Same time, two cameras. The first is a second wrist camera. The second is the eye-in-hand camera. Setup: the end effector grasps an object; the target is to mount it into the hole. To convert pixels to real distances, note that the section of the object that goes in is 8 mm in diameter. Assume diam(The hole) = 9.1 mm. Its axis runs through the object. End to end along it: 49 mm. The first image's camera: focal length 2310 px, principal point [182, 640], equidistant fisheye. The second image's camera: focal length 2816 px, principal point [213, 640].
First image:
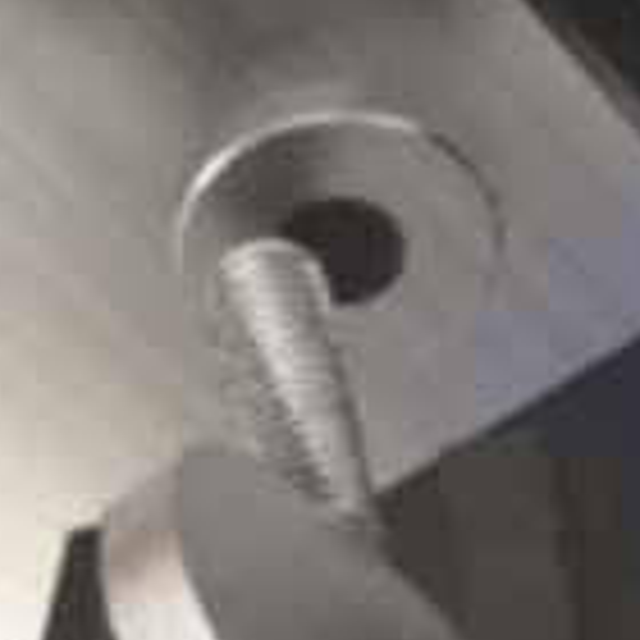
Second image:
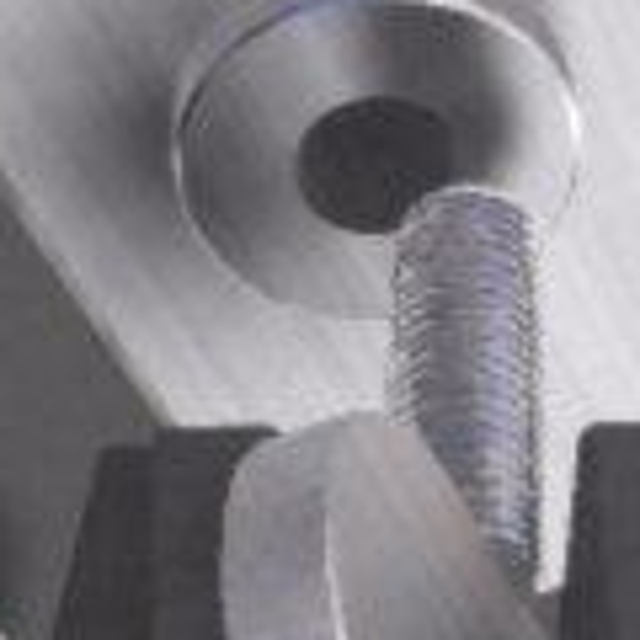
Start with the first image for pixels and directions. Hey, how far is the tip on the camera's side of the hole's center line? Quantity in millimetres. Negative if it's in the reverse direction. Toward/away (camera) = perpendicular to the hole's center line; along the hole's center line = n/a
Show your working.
The first image: tip at [265, 287], hole at [339, 252]
The second image: tip at [469, 241], hole at [377, 167]
Let g be the gap along the axis, d the offset away from the first image's camera, and s the offset to the right in the first image
s ≈ -4.9 mm
In the first image it looks 1.8 mm out along the axis: 0.6 g + 0.8 d + 0.02 s = 1.8
In the second image it looks 4.2 mm out along the axis: 0.59 g - 0.78 d - 0.19 s = 4.2
Solving: g = 4.4 mm, d = -0.9 mm
So: 0.9
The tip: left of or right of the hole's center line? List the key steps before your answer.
Tip at [265, 287], hole at [339, 252]
Gap along the axis ≈ 4.4 mm
Pushed straight in, it lands at [263, 246]
Its miss has a component of 75.0 px left
Scale that way ≈ 15.2 px/mm
Offset = 75.0 / 15.2 = 4.9 mm
So: left
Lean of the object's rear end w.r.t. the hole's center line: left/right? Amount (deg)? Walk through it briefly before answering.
Tip at [265, 287]
30 mm back along its center line: [327, 611]
If it were straight, that would be at [279, 620]
The difference has a component of 47.9 px right
At about 18.29 px/mm, that's 47.9 / 18.29 = 2.6 mm
Its rear end leans asin(2.6 / 30) = 5° that way, so its tip points left
So: 5° right
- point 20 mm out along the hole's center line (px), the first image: [356, 453]
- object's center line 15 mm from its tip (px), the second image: [461, 428]
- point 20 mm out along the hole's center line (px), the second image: [393, 412]
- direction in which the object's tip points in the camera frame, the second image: [0.09, -0.71, 0.70]
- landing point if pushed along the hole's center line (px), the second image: [464, 191]
